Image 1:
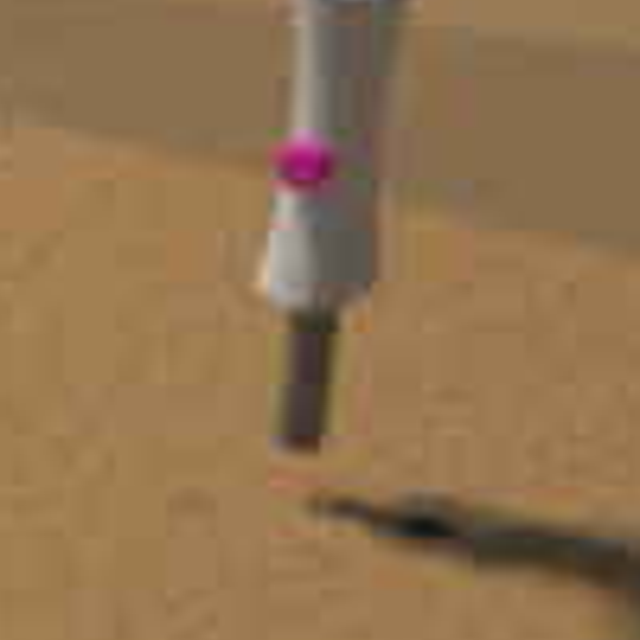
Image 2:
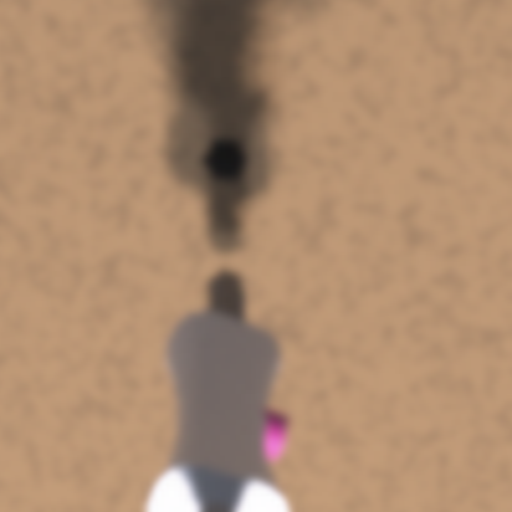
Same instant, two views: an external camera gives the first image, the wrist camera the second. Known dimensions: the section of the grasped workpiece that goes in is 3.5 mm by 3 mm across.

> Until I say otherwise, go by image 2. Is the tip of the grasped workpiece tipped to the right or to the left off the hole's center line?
left
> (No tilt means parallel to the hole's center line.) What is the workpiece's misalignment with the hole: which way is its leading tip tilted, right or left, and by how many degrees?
Left, 3 degrees
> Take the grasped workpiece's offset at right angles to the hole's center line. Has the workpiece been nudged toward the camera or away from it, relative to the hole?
Away from it
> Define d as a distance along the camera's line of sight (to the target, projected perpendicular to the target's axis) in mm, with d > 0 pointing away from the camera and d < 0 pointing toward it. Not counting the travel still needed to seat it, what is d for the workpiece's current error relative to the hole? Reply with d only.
9.8
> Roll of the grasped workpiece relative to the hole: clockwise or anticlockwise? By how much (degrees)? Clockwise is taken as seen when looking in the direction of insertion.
Unclear from this view: somewhere between 35° clockwise and 4° clockwise. I'd look again from closer, or from another side.
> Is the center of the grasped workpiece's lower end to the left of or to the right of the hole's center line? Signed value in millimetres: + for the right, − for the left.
2.1
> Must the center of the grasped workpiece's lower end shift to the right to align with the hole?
no
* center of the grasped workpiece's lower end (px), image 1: [298, 442]
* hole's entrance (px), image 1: [427, 527]
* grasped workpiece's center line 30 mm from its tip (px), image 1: [345, 79]
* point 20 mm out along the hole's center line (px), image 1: [470, 284]
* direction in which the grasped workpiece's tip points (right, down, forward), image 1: [0.01, 0.86, 0.51]
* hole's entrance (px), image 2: [225, 160]
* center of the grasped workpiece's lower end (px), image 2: [226, 285]
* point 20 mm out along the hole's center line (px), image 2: [208, 245]
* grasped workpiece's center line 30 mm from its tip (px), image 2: [220, 451]
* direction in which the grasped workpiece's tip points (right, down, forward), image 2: [0.02, -0.46, 0.89]
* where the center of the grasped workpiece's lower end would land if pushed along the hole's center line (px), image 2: [230, 265]
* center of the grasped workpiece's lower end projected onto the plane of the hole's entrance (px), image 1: [289, 497]
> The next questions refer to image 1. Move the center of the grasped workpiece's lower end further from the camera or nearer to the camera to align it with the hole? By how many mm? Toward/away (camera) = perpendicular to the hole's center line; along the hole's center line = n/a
nearer, 1.0 mm
